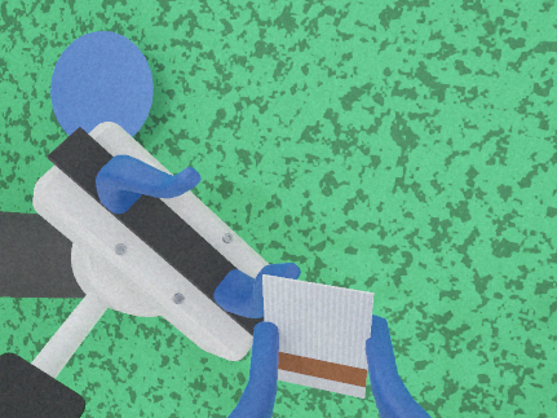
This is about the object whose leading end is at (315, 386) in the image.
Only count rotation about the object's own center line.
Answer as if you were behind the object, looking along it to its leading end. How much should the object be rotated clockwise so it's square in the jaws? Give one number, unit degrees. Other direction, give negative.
-15
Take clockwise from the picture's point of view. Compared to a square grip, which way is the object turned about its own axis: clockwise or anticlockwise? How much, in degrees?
Clockwise, 15 deg
